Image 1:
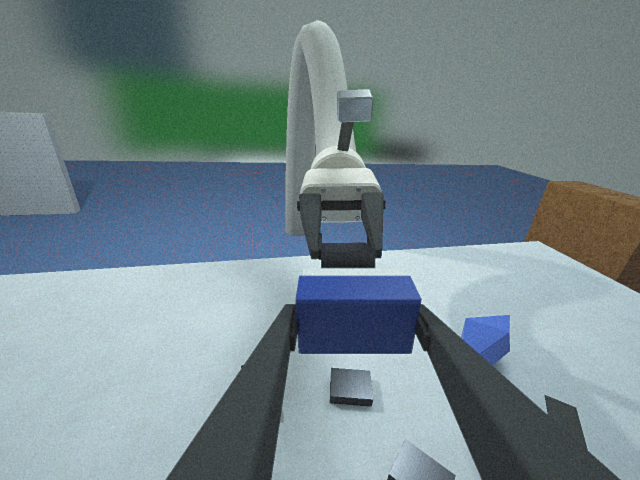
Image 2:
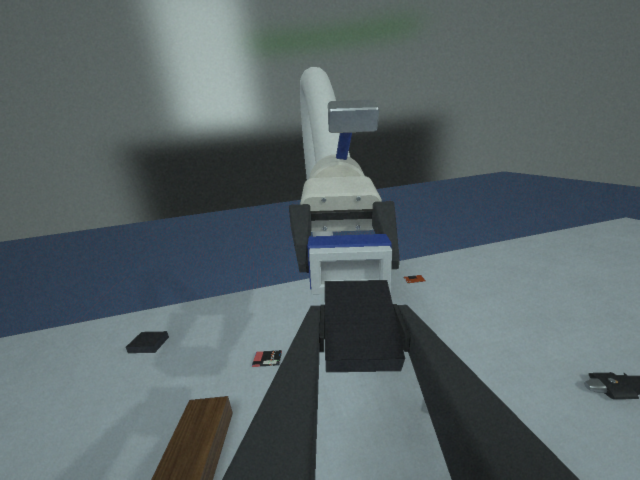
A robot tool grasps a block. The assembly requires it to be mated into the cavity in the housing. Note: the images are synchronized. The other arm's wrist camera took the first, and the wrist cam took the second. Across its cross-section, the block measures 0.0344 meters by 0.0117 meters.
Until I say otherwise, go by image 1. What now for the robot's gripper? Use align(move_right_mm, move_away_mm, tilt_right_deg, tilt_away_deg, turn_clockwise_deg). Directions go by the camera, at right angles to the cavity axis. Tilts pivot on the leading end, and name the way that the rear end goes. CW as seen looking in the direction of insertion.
align(-0.4, 4.5, 3, -20, -1)
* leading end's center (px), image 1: (348, 260)
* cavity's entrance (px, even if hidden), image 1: (351, 291)
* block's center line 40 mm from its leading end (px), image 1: (344, 251)
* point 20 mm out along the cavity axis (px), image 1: (349, 271)
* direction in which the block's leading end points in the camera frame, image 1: [-0.01, 0.09, -1.00]
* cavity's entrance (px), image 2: (350, 273)
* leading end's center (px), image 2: (355, 287)
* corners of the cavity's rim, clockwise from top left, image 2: (320, 262), (381, 260), (380, 283), (321, 285)
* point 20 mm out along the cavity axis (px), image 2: (353, 288)
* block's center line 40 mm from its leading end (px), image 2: (363, 356)
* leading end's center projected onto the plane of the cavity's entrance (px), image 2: (351, 267)
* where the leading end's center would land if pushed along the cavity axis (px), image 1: (351, 284)
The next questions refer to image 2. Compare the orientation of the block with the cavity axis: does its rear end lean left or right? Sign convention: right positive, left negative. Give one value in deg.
-3.8
